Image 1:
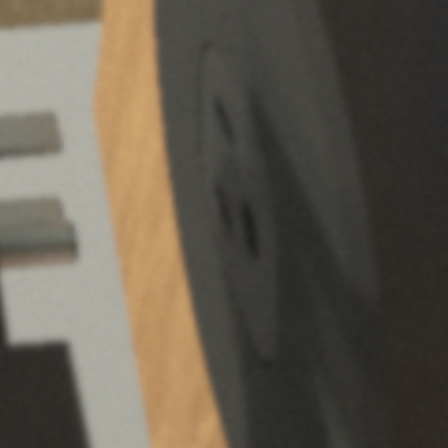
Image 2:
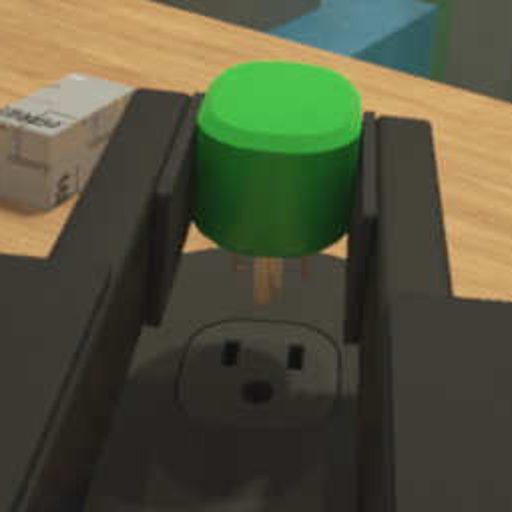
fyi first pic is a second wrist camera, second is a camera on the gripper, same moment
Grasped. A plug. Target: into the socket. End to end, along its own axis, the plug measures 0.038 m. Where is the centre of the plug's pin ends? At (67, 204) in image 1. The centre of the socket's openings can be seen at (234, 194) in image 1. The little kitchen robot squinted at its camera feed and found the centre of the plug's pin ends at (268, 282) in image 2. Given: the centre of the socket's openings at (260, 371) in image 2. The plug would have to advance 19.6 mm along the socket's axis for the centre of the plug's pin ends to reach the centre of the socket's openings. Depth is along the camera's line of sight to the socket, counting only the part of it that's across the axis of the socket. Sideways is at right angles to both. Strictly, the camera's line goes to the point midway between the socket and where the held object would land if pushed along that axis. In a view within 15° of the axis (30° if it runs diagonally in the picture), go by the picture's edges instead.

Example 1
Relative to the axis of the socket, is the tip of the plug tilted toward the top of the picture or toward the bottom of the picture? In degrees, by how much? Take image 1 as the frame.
0.4° up
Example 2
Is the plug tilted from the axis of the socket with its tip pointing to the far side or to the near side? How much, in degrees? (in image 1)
0.3° to the near side
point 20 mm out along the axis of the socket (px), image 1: (65, 207)
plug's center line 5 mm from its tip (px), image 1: (25, 208)
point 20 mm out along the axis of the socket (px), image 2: (268, 281)
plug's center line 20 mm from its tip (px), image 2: (276, 186)
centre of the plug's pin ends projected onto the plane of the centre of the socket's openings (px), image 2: (261, 370)
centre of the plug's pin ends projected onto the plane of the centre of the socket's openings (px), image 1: (234, 192)
